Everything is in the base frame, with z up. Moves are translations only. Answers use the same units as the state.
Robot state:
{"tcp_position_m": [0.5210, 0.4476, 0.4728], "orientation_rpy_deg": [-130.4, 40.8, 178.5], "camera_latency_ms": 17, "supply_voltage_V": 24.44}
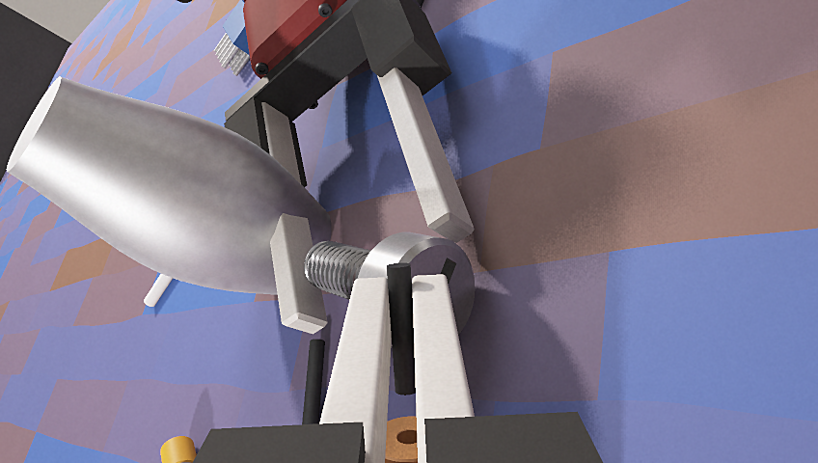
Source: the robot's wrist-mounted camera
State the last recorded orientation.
[-130.4, 40.8, 178.5]
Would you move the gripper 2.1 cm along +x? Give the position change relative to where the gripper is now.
[0.0210, 0.0000, 0.0000]
